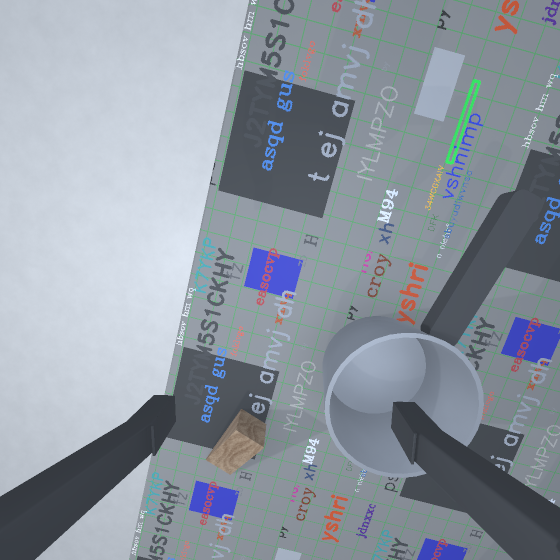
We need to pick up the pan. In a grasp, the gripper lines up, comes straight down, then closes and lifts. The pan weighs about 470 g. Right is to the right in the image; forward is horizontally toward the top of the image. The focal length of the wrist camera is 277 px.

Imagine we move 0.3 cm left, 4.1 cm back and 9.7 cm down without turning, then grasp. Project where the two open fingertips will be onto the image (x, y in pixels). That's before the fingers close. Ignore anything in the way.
[220, 382] and [339, 385]

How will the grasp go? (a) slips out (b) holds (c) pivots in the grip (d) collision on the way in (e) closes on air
b
